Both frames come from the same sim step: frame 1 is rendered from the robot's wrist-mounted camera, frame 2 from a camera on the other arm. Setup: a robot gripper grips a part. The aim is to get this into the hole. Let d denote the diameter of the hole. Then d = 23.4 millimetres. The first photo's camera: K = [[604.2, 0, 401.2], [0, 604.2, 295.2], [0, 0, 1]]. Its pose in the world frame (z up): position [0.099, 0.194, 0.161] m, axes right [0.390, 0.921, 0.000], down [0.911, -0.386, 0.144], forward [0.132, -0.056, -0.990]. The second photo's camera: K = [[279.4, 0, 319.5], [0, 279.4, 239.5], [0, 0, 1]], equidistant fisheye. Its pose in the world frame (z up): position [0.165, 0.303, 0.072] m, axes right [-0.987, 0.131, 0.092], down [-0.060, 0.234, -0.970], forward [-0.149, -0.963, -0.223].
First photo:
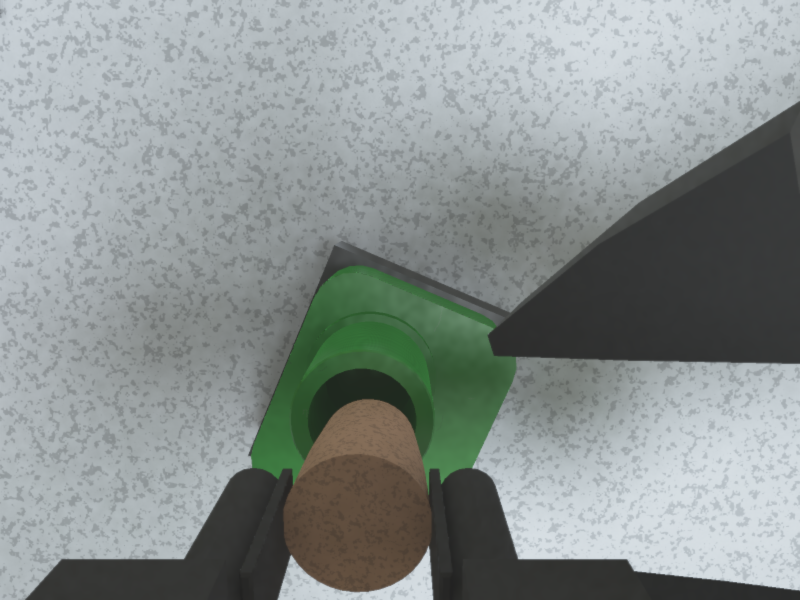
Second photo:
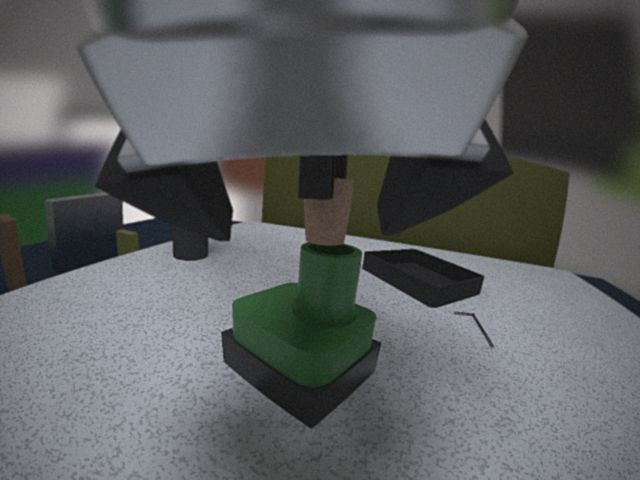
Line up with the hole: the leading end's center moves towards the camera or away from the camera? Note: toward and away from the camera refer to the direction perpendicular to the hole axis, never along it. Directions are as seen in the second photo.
away

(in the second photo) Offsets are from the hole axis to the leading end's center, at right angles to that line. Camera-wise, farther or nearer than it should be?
Nearer

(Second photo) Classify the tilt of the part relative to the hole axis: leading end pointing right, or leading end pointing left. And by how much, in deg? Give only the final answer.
2° right

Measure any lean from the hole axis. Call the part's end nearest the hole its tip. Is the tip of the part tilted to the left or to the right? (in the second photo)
The tip is tilted to the right.
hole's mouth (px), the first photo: [362, 421]
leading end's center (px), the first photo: [369, 443]
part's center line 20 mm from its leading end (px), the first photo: [362, 490]
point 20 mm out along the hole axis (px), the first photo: [355, 459]
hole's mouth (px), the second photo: [331, 248]
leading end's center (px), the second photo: [324, 240]
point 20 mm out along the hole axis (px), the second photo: [335, 209]
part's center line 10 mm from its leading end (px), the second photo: [326, 221]
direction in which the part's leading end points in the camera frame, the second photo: [-0.07, 0.98, 0.21]
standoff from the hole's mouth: 3.8 mm
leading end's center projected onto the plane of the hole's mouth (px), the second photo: [324, 248]
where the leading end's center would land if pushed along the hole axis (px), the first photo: [370, 436]

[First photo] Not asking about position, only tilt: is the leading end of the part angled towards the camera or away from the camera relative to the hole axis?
towards
